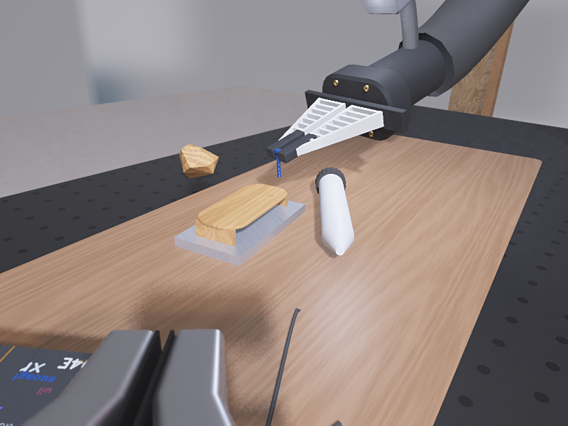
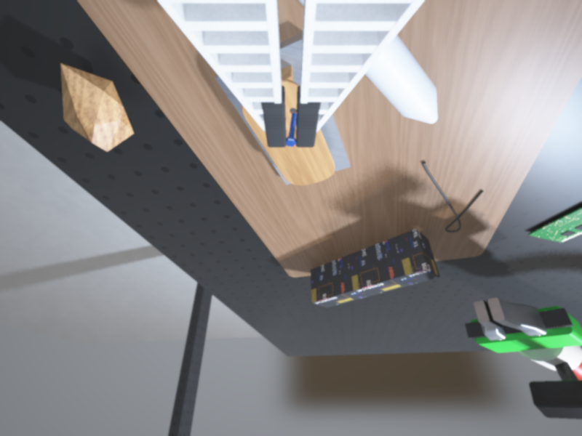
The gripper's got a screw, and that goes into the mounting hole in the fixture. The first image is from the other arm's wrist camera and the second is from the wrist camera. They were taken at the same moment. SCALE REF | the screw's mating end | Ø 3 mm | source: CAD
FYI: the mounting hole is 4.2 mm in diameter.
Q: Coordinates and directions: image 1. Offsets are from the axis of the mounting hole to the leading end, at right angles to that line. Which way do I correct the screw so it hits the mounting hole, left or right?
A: left

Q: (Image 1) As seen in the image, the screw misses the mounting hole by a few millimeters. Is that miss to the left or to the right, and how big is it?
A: To the right, 6.6 mm

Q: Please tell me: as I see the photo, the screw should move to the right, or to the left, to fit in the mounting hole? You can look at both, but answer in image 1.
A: To the left

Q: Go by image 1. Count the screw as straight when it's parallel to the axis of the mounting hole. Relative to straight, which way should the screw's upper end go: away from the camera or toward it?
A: Its upper end should go toward the camera.

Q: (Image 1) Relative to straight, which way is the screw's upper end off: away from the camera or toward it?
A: Its upper end is off away from the camera.

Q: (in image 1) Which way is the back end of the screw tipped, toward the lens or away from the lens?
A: Away from the lens

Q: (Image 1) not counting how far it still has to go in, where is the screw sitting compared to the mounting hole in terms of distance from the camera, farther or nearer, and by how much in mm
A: farther, 4.6 mm

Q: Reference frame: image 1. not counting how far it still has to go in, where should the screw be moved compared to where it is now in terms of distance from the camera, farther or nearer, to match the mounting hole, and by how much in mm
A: nearer, 4.6 mm

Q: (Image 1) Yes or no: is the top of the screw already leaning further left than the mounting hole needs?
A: yes

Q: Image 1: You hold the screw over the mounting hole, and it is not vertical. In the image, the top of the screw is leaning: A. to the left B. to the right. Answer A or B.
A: A

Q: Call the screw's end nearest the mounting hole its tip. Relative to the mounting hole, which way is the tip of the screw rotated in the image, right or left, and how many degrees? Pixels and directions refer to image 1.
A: Right, 4 degrees
